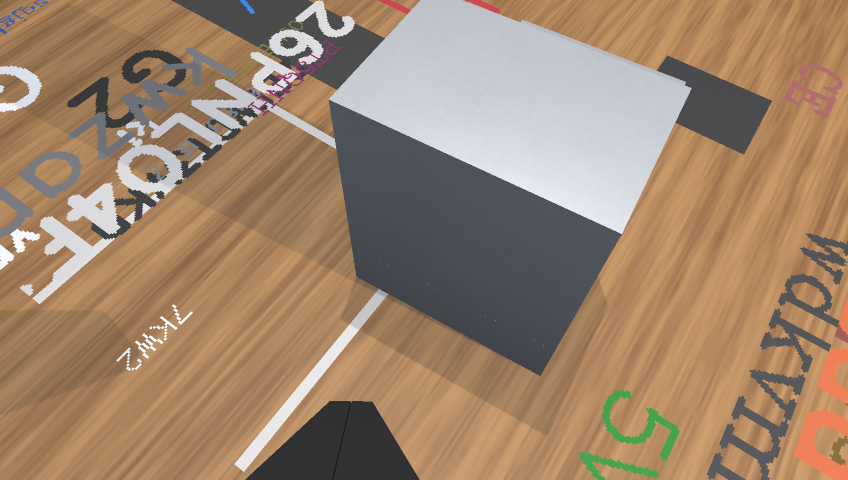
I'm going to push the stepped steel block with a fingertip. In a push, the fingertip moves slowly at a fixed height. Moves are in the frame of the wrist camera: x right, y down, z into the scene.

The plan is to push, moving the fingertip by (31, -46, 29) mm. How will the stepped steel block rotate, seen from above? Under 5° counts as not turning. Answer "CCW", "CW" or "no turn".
no turn
